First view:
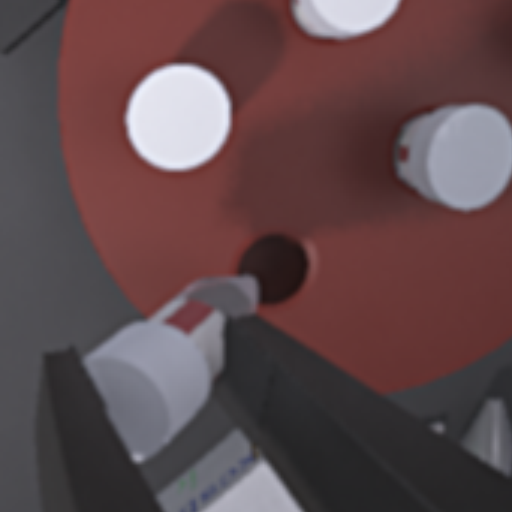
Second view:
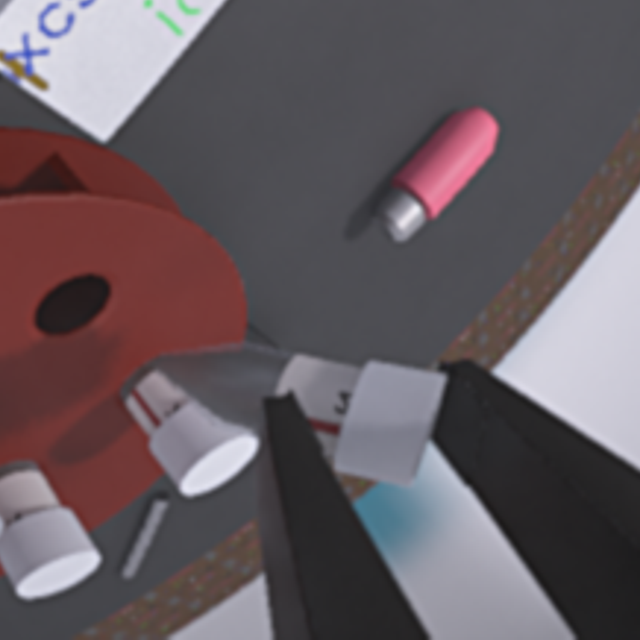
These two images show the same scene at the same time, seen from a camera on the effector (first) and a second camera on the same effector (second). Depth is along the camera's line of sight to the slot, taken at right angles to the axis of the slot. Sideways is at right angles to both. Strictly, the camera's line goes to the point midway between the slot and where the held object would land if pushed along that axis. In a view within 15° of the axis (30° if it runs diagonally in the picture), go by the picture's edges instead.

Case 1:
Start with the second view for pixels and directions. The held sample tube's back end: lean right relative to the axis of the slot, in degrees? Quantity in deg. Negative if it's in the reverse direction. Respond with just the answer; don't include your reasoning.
31
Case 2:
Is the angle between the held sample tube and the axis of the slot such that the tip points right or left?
Left
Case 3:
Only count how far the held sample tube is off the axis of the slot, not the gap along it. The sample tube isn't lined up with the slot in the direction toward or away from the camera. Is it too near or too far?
Too far
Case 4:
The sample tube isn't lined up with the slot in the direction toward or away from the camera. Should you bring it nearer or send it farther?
Nearer
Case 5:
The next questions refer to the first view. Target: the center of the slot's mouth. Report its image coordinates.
[273, 270]
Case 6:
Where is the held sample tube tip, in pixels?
[247, 285]
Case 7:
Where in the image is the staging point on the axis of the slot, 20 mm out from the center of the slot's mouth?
[286, 288]
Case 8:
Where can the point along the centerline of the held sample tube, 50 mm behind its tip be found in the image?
[125, 401]
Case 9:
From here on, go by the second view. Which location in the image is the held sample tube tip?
[159, 362]
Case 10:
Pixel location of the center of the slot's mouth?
[74, 308]
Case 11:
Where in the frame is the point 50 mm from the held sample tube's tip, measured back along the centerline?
[411, 427]
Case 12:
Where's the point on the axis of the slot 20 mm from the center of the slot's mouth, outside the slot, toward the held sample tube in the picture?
[123, 375]
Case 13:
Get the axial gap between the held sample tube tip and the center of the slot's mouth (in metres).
0.020 m
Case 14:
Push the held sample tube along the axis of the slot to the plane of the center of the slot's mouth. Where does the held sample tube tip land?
[110, 300]
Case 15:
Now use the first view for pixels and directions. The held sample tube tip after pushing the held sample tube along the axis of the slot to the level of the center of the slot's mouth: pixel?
[239, 267]
